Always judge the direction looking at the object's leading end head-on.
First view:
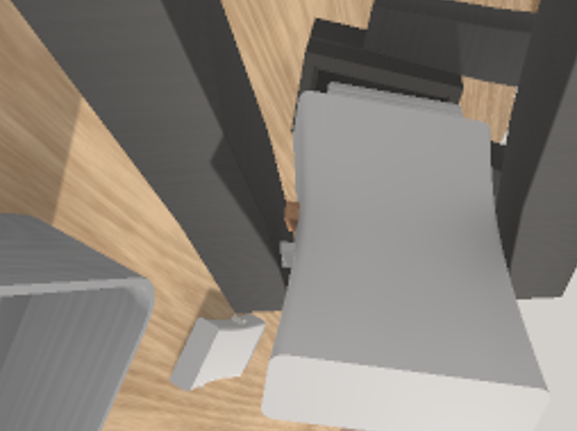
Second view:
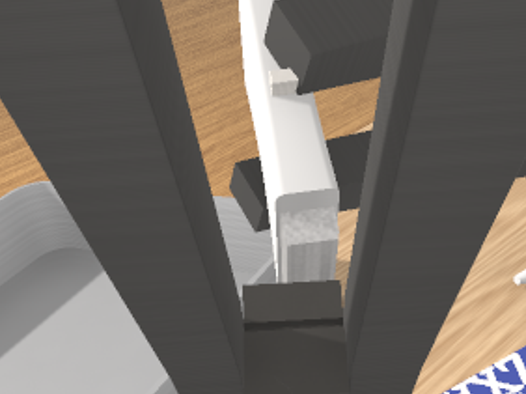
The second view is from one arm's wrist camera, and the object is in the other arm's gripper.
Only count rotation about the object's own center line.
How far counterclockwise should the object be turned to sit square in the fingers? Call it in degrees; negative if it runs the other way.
-15

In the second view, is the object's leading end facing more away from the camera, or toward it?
toward

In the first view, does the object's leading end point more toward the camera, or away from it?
away
